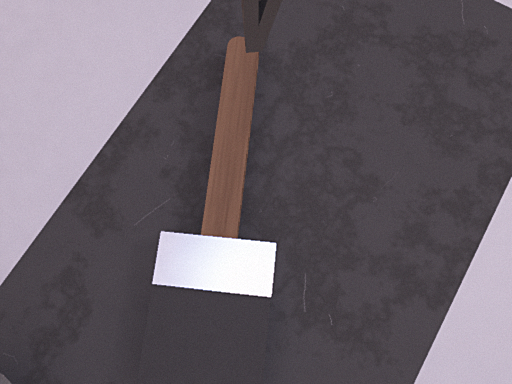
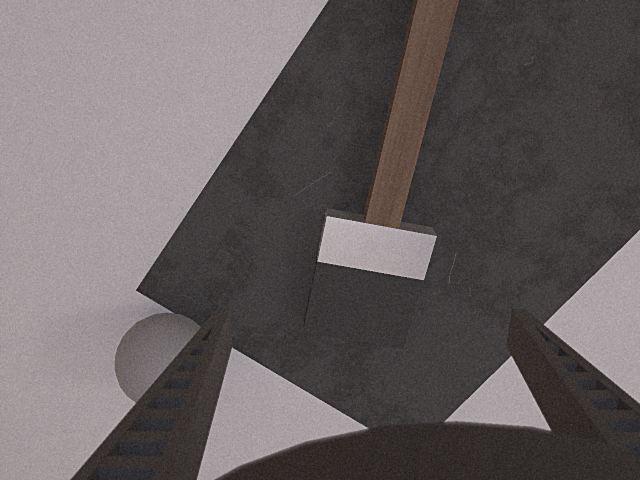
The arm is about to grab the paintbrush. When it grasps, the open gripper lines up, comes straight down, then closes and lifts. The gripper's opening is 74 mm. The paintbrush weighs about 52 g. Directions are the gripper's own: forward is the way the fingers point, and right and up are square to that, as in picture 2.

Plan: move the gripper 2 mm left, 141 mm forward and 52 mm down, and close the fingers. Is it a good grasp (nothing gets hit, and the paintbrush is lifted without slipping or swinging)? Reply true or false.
false

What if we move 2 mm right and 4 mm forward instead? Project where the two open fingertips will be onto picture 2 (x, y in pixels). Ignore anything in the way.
[242, 318] and [512, 319]

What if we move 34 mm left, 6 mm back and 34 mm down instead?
[115, 444] and [379, 445]

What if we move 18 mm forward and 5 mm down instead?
[241, 310] and [487, 310]

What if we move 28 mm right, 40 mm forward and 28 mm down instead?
[332, 335] and [540, 335]
